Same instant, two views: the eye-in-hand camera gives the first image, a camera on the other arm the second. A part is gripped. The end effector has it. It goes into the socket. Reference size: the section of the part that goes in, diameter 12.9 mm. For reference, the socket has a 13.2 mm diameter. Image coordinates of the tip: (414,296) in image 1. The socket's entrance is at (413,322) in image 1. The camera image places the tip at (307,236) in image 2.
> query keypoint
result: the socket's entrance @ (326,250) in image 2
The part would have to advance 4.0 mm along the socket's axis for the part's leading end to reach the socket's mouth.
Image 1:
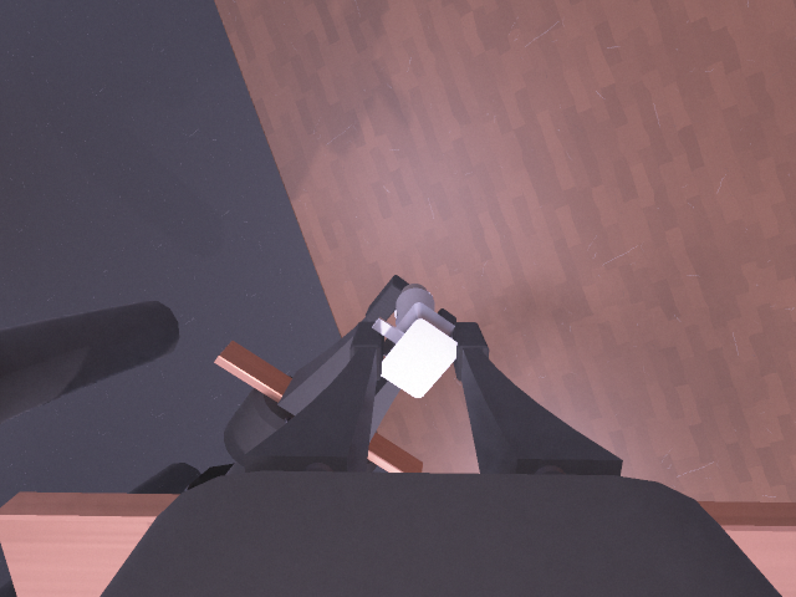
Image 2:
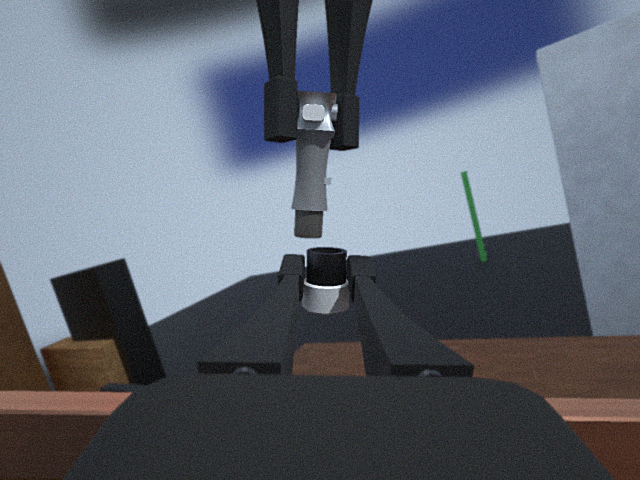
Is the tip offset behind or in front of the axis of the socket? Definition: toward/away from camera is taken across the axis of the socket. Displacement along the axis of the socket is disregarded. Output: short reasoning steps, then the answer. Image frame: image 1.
Image 1: tip at (414,296), socket at (413,322)
Image 2: tip at (307,236), socket at (326,250)
Let g be the gap along the axis, d the offset away from image 1's camera, and s the offset to the right in image 1
s ≈ -0.4 mm
In image 1 it looks -11.8 mm out along the axis: 0.39 g + 0.92 d = -11.8
In image 2 it looks 6.0 mm out along the axis: 0.98 g - 0.15 d + 0.11 s = 6.0
Solving: g = 3.9 mm, d = -14.5 mm
=> in front
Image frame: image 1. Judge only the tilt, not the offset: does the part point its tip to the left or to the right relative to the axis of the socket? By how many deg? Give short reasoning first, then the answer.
Tip at (414,296)
50 mm back along its center line: (418,345)
If it were straight, that would be at (411,345)
The difference has a component of 6.6 px to the right
At about 2.91 px/mm, that's 6.6 / 2.91 = 2.3 mm
Its back end leans asin(2.3 / 50) = 3° that way, so its tip points to the left
=> left, 3°
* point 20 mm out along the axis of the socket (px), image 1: (412,341)
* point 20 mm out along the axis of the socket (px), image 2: (327,203)
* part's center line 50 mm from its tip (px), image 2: (313,123)
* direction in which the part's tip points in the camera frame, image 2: [-0.05, 0.99, 0.13]
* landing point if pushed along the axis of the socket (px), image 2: (307,245)
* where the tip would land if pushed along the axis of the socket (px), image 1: (414,293)
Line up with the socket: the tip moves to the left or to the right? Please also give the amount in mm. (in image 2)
right, 8.4 mm
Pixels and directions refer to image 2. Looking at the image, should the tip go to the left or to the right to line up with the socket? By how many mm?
right, 8.4 mm
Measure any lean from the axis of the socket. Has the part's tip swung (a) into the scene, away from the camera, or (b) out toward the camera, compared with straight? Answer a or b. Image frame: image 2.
b
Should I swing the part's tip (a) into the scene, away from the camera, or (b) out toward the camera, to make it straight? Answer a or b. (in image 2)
a
